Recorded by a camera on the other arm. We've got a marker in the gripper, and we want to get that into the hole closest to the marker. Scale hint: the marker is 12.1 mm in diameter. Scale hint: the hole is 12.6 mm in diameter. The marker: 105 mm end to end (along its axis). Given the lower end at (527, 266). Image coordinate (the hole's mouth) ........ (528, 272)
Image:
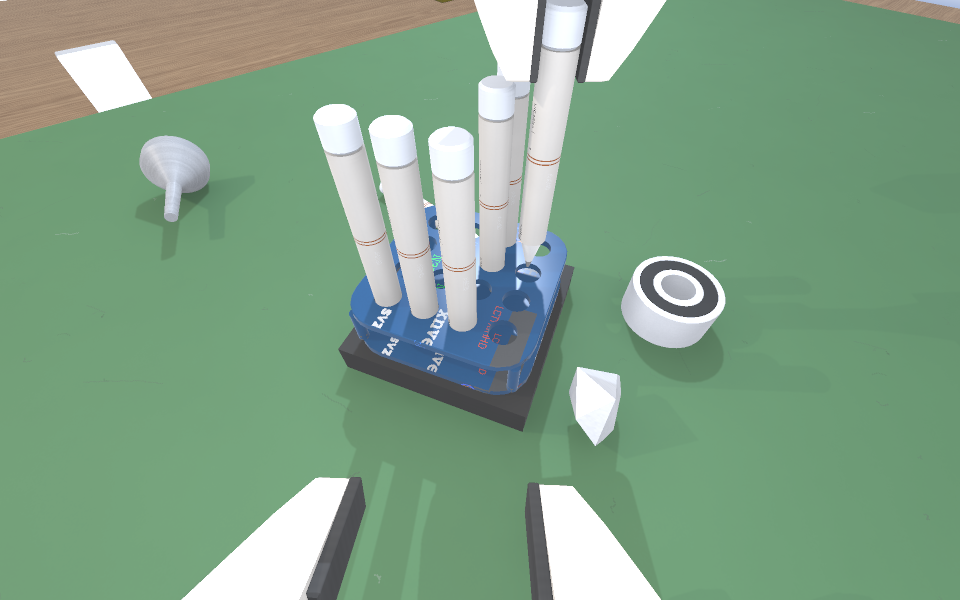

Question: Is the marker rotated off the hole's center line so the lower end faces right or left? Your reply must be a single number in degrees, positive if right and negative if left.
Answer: -1
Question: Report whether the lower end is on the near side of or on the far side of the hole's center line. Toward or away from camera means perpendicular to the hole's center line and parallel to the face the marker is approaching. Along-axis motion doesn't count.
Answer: Far side
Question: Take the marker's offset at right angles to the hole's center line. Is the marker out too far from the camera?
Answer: Yes
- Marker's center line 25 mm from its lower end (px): (533, 226)
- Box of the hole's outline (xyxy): [514, 263, 541, 282]
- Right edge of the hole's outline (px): (541, 274)
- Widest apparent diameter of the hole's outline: 26 px
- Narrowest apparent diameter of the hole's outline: 19 px
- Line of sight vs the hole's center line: 43°
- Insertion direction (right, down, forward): [-0.01, 0.63, 0.77]
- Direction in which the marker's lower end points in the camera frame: [-0.02, 0.63, 0.78]
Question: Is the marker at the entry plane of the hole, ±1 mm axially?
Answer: Yes
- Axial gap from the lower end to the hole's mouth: 0.5 mm
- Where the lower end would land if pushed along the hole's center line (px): (527, 266)
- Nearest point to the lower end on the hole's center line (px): (528, 271)
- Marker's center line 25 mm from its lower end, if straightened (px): (532, 226)
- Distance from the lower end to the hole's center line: 3.7 mm
